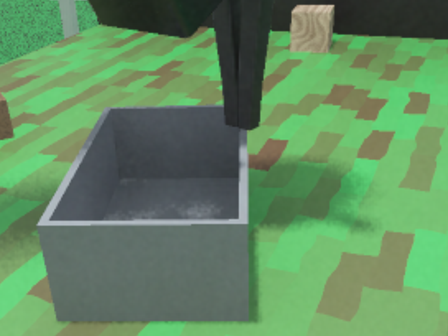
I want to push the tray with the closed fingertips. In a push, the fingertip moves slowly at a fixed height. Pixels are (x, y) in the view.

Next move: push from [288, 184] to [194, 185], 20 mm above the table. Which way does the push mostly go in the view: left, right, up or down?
left

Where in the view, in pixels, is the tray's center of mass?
[166, 207]

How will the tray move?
It slides, and turns counterclockwise by about 20° (seen from above).
